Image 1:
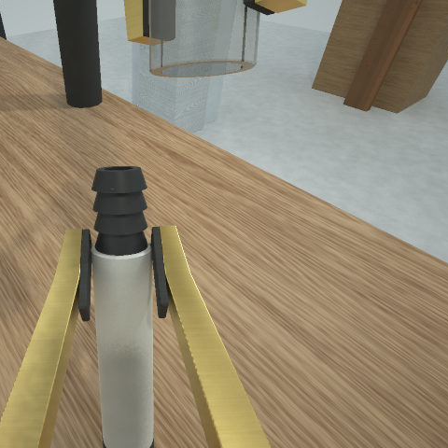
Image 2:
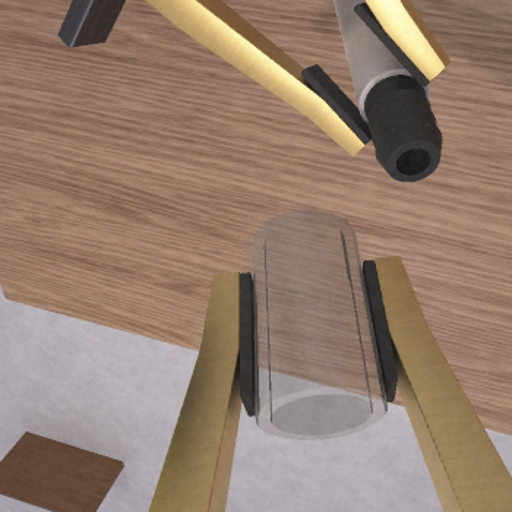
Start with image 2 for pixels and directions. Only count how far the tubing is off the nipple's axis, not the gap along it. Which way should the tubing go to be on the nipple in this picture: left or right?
right
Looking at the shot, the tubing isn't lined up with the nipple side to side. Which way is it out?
Left
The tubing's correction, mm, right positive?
28.3 mm
